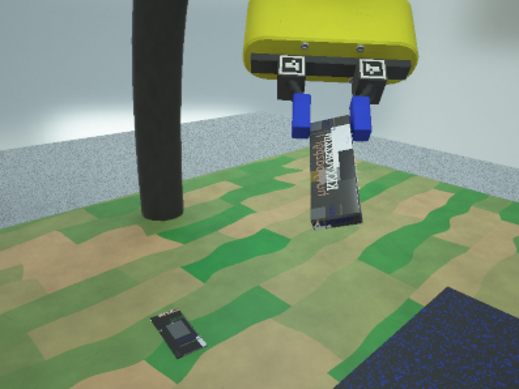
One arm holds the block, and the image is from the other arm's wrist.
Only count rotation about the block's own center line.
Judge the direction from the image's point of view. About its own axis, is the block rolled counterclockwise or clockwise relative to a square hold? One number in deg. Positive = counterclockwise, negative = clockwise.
+18
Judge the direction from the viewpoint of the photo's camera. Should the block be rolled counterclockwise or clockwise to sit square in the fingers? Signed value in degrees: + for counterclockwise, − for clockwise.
-18
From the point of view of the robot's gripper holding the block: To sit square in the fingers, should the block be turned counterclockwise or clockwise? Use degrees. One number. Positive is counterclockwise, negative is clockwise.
+18
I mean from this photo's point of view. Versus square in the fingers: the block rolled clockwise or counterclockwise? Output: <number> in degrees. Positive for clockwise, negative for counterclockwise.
-18
